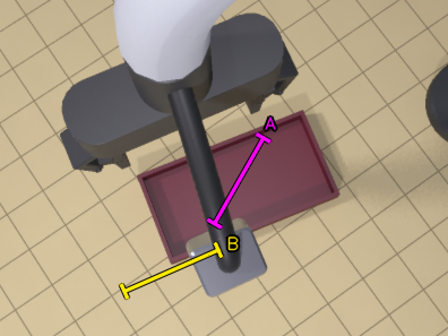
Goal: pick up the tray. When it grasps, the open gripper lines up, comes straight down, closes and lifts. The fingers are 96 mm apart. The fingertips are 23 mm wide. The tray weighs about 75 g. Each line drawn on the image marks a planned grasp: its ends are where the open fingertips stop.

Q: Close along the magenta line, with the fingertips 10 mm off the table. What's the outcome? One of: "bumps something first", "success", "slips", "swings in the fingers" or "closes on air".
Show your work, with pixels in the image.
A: Open fingertips: (214, 223) and (263, 138)
Way in: a finger hits the tray at (253, 129).
Answer: bumps something first
